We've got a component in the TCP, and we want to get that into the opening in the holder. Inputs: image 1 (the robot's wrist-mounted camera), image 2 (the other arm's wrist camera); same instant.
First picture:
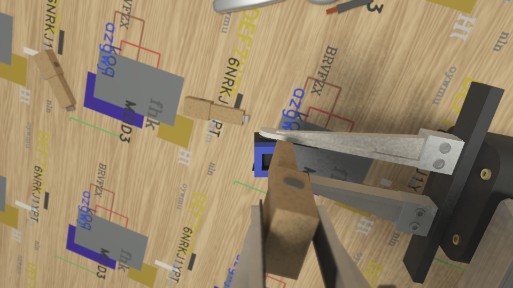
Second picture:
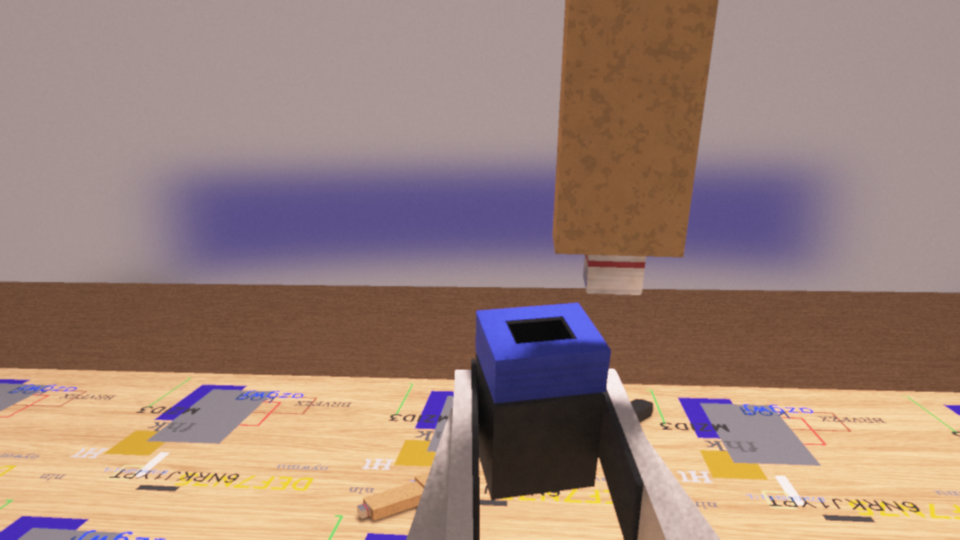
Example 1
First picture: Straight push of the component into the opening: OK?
No. Swing the component's back end 3° to the right, pivoting on its tip. Twist it 14° anticlockwise, as seen from its back end. Move the component 5.8 mm to the left and 6.8 mm away from the viewer. Then push it straight in.
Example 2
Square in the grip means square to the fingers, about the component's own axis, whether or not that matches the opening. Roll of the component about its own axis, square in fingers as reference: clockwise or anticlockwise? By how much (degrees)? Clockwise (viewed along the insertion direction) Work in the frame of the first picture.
14° clockwise
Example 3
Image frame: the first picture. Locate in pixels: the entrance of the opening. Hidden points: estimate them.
(268, 162)
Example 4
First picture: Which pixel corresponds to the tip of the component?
(279, 153)
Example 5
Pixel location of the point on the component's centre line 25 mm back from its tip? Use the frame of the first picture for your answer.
(281, 176)
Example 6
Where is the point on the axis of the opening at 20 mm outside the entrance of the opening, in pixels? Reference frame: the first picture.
(270, 180)
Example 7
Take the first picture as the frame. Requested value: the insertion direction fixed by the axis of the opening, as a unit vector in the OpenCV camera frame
[-0.01, -0.32, 0.95]
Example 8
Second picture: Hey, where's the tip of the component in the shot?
(611, 287)
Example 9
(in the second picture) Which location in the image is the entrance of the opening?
(540, 329)
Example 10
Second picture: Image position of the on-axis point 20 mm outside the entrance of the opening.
(549, 190)
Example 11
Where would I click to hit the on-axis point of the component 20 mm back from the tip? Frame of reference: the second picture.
(626, 130)
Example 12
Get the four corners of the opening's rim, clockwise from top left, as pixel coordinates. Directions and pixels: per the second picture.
(507, 321), (561, 317), (574, 337), (517, 342)
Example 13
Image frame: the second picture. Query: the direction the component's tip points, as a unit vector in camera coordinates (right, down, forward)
[-0.01, 0.92, 0.38]
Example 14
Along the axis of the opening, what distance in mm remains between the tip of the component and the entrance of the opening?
8.2 mm
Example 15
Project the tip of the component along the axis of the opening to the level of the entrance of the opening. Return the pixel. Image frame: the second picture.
(605, 341)
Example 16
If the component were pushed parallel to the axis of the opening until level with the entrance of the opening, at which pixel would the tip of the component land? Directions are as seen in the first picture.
(278, 146)
